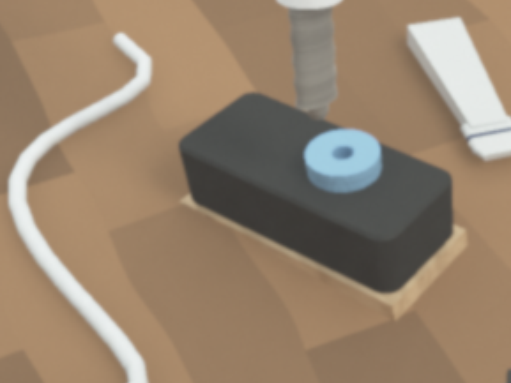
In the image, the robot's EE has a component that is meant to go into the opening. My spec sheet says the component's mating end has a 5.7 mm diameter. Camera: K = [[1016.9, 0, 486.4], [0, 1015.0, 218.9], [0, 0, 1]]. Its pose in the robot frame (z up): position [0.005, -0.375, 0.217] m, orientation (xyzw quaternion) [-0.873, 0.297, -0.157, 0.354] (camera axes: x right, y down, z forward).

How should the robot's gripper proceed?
Tilt the component's rear end 3° left and 9° to the near side, pivoting on its tip. Shift the component 5 mm right and 6 mm to the far side. Then slide it straight in.
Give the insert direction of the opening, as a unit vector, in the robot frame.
[0.02, -0.07, -1.00]
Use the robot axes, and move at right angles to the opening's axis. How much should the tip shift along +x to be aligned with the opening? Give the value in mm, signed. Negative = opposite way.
8
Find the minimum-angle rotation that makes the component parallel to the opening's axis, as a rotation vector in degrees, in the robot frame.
[7, -7, 1]
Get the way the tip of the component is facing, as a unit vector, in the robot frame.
[-0.11, -0.18, -0.98]
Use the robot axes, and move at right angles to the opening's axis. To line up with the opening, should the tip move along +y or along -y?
+y
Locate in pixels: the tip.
(317, 116)
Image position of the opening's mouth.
(342, 152)
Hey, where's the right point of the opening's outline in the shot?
(353, 150)
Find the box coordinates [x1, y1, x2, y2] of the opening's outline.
[331, 145, 353, 158]
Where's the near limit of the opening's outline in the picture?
(343, 158)
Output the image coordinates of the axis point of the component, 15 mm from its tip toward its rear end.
(314, 62)
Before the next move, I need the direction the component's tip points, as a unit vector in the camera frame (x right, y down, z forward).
[-0.03, 0.84, 0.54]
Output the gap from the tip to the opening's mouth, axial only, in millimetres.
18
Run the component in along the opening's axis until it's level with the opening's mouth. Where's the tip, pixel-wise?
(325, 168)
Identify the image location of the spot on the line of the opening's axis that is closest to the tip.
(336, 100)
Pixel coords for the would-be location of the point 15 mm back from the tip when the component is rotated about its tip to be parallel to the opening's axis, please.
(311, 67)
